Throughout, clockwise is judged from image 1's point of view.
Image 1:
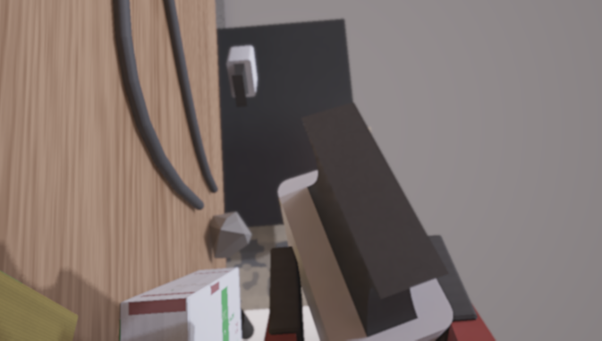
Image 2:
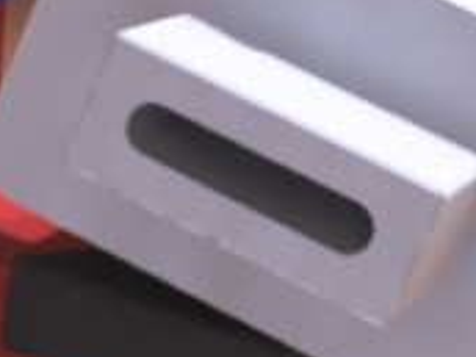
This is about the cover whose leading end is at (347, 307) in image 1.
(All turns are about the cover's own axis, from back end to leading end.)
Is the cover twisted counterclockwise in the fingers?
Yes
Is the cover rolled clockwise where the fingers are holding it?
No
